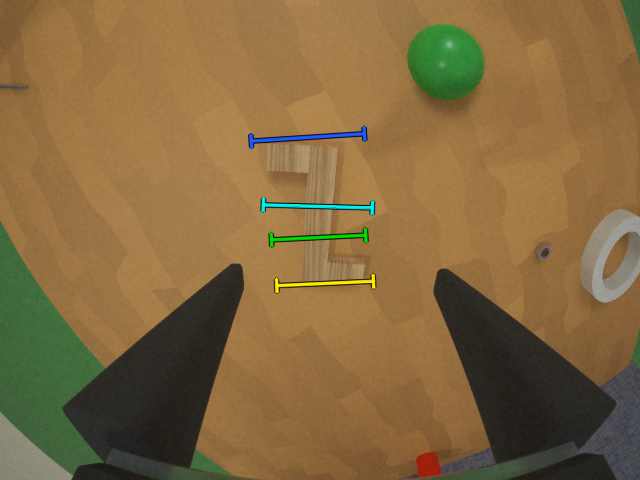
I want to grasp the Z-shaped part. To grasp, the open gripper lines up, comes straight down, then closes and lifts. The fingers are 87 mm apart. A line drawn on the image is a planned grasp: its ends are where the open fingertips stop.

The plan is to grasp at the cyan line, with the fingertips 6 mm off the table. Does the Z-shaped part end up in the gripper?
Yes.
